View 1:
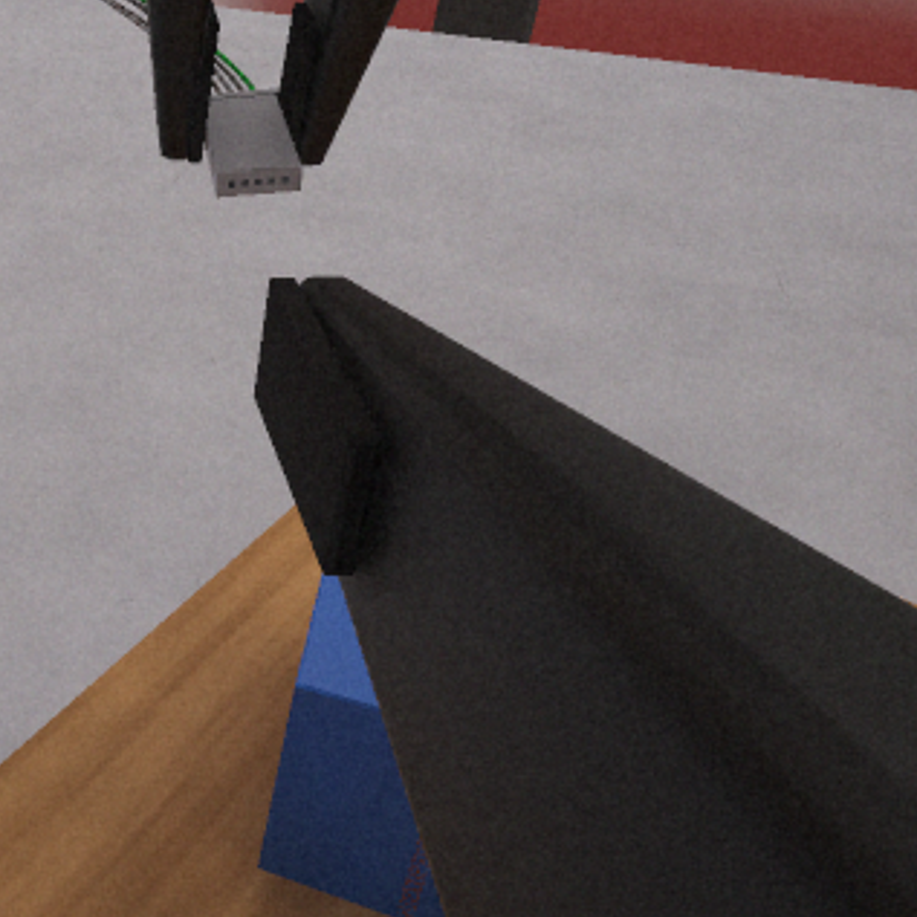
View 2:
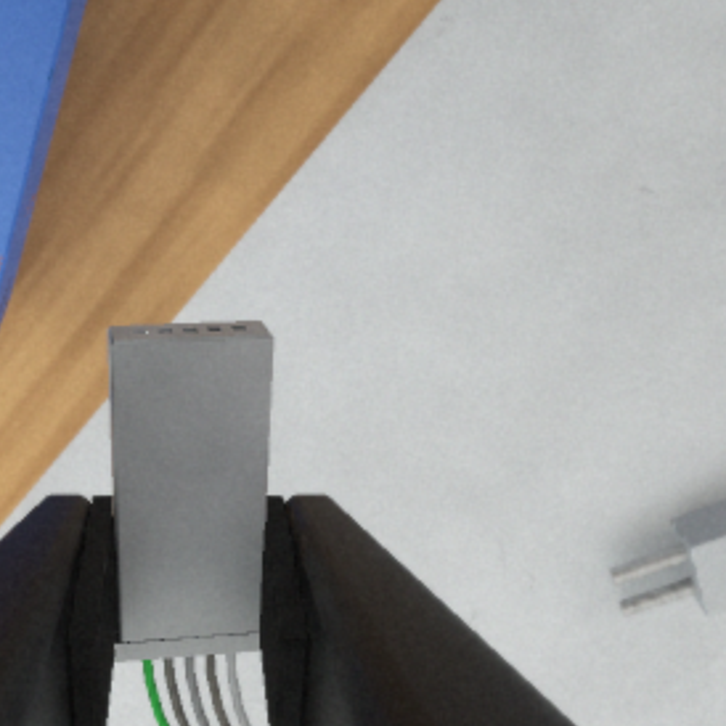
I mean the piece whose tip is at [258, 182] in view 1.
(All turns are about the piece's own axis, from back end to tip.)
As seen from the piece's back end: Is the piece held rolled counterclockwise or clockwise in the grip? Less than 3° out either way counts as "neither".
clockwise
